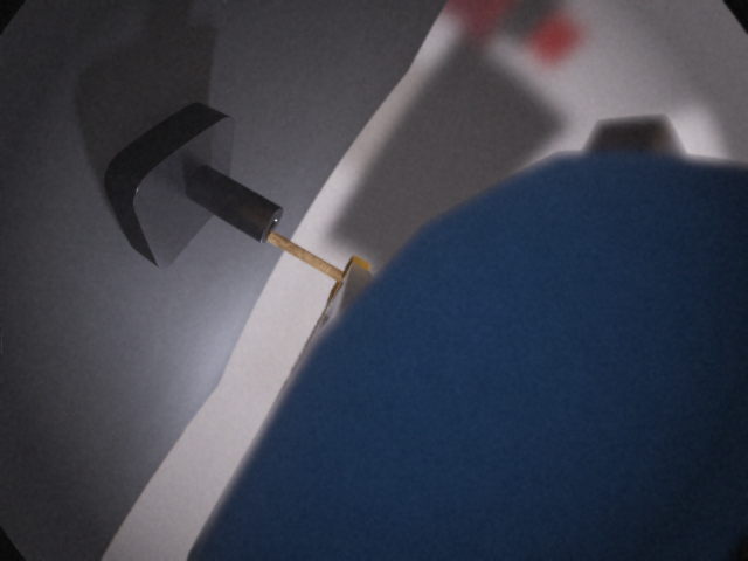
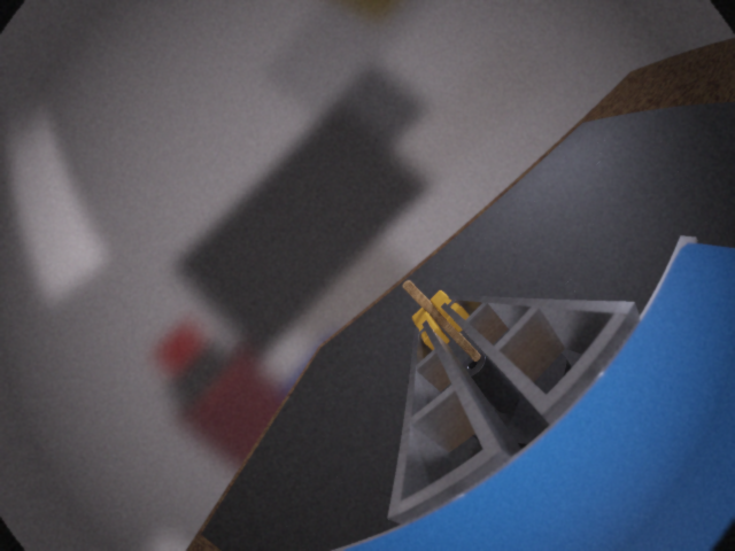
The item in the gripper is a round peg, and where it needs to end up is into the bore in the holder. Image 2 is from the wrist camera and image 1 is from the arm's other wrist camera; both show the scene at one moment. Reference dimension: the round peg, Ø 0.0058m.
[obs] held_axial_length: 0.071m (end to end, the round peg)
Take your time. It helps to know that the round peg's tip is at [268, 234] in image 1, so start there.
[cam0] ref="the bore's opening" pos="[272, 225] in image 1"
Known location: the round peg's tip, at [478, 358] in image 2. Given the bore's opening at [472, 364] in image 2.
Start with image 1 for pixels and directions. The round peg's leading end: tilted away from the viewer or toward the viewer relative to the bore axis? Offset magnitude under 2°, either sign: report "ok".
ok
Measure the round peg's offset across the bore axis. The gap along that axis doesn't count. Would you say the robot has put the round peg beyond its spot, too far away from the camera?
Yes
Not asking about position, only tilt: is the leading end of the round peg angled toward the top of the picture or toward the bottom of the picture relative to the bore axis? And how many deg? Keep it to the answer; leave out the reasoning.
0°
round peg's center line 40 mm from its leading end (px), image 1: [337, 274]
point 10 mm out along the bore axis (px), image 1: [289, 235]
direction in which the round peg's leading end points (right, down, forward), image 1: [-0.85, -0.49, -0.19]
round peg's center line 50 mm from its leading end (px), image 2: [429, 307]
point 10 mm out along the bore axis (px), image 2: [463, 355]
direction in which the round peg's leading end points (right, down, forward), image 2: [0.71, 0.70, 0.11]
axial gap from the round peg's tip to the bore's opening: 0.1 mm
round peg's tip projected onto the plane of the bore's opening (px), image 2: [478, 358]
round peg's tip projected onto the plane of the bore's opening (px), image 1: [268, 234]
